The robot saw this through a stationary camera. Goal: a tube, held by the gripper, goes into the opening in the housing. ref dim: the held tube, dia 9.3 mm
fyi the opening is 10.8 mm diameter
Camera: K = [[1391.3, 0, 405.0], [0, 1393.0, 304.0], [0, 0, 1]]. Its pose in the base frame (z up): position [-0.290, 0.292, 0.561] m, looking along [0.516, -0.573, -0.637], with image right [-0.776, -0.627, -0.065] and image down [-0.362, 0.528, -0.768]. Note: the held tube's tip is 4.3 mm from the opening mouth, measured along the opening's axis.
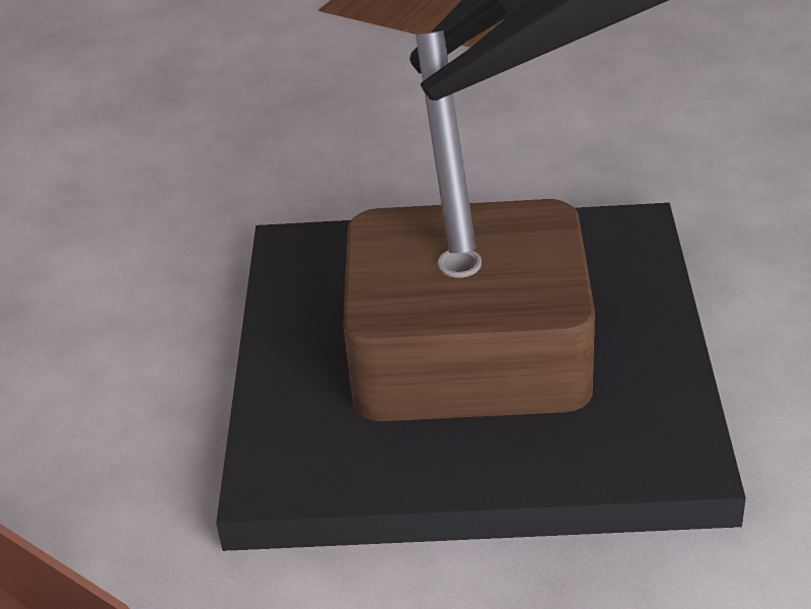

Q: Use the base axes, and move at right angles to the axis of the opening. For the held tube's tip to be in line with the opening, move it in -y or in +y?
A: +y
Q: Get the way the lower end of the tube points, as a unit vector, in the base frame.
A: [-0.37, 0.30, -0.88]
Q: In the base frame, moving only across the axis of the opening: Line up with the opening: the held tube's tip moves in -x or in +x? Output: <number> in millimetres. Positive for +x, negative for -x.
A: +1
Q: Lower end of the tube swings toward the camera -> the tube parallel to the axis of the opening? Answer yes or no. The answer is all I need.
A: no
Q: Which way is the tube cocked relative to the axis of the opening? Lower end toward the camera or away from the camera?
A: toward
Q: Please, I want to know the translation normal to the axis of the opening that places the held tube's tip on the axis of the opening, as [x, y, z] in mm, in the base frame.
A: [0.8, 0.9, 0.0]
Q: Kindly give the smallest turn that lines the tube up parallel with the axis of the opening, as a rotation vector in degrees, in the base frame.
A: [-18, -22, 0]
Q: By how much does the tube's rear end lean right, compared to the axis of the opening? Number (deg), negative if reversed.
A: -6
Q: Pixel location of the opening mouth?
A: [459, 260]
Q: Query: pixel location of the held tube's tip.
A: [462, 250]
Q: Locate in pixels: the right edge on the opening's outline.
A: [475, 259]
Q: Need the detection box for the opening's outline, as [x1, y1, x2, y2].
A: [443, 250, 475, 270]
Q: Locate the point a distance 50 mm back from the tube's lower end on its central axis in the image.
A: [440, 102]
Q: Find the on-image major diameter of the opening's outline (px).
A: 31 px
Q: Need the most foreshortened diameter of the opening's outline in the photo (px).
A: 19 px
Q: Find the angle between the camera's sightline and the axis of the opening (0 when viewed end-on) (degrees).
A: 52 deg
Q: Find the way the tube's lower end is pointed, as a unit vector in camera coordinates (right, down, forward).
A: [0.16, 0.97, 0.20]
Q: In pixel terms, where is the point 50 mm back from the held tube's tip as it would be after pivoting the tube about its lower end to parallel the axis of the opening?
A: [456, 124]
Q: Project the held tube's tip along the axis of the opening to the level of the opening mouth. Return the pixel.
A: [462, 260]
